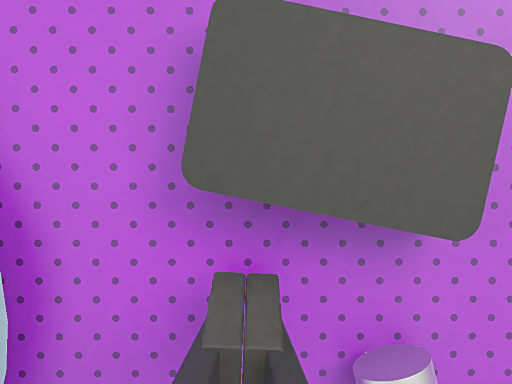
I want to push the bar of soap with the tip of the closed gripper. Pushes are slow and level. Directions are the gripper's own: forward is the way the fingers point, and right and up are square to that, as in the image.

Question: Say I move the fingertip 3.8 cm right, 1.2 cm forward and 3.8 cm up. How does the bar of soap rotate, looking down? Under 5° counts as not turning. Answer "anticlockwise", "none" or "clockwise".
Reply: anticlockwise

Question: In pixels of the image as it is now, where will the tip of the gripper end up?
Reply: [370, 172]

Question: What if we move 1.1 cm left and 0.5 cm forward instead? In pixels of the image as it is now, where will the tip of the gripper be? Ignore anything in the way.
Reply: [213, 282]

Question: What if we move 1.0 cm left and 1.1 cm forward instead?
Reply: [217, 273]

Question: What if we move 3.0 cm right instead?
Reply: [338, 295]
